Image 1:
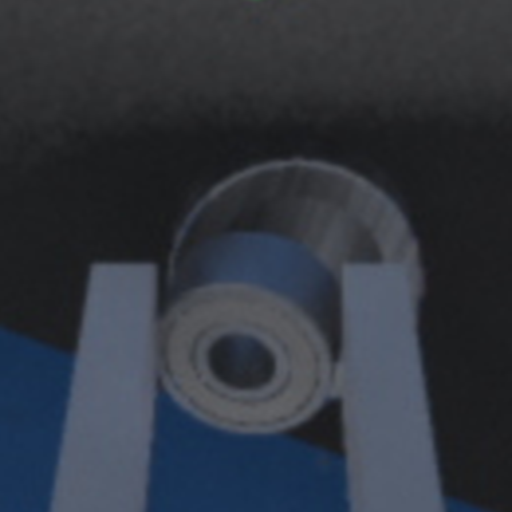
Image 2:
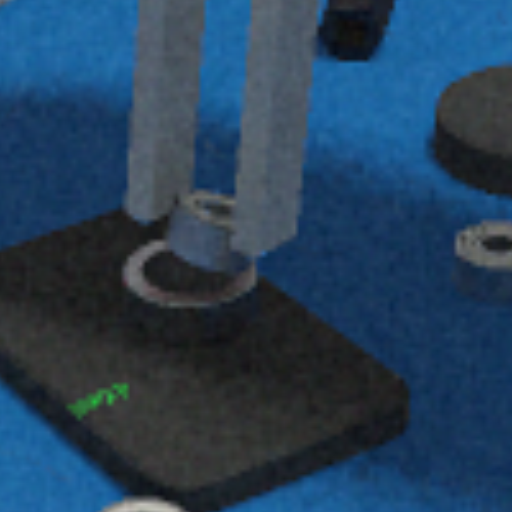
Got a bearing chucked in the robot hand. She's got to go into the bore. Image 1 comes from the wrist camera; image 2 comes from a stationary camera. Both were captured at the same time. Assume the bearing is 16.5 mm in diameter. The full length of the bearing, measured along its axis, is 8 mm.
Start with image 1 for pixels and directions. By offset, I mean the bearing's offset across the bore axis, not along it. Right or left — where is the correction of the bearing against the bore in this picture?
Right

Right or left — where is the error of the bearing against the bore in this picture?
Left

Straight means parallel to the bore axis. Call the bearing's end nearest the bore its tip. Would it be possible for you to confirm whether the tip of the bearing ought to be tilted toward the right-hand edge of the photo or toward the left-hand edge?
It ought to be tilted toward the left-hand edge.

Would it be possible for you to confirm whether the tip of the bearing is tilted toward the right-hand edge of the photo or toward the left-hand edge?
It is tilted toward the right-hand edge.

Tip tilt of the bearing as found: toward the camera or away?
As found, the tip is tilted 17° toward the camera.
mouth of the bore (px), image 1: [295, 285]
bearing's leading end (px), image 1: [257, 306]
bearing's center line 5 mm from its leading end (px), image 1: [247, 341]
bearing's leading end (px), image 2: [207, 250]
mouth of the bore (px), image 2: [190, 269]
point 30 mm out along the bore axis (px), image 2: [189, 116]
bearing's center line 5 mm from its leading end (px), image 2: [216, 225]
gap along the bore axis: 5 mm
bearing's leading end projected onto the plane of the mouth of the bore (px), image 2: [207, 274]
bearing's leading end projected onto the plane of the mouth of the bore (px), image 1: [257, 286]

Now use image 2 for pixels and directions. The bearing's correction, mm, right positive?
-3 mm

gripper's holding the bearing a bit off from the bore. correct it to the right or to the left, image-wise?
to the left
